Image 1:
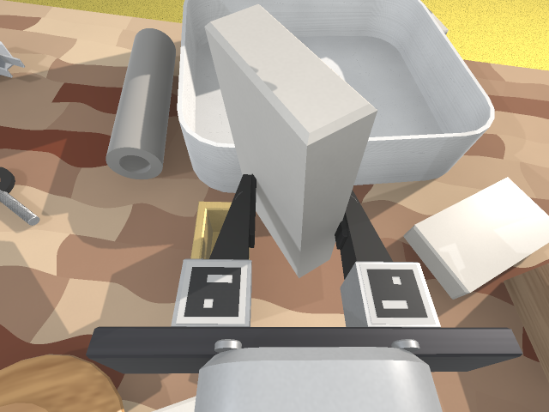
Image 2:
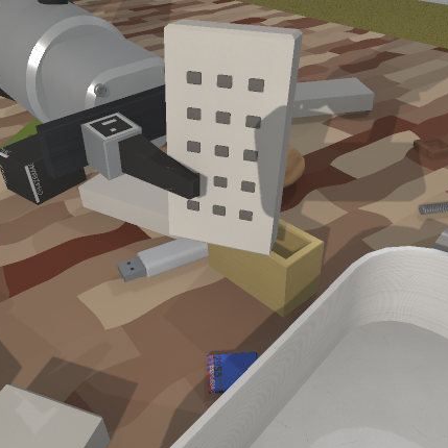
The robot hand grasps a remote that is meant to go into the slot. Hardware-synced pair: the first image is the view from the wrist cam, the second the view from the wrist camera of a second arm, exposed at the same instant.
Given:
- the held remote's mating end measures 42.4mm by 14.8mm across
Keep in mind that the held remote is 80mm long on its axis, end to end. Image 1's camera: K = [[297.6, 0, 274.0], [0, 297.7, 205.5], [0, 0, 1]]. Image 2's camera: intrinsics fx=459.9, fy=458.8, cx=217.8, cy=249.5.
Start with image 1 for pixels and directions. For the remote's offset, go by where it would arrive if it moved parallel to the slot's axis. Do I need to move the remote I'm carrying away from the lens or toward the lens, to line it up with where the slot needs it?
I need to move it toward the lens.
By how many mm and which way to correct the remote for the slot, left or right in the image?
29.9 mm left
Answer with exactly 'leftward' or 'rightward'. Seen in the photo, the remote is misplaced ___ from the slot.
rightward
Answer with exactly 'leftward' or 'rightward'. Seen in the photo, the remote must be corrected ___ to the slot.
leftward
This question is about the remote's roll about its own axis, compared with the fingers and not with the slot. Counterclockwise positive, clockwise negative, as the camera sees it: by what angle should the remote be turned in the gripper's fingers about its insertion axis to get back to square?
-30°
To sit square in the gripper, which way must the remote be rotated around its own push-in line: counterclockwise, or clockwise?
It must be rotated clockwise, by 30 degrees.
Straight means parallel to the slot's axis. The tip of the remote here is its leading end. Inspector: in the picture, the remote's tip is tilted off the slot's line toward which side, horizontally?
Right
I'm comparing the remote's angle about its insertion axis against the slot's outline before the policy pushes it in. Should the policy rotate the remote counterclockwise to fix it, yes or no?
No.
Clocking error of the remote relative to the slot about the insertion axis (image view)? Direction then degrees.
CCW 30 deg
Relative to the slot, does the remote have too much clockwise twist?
No.
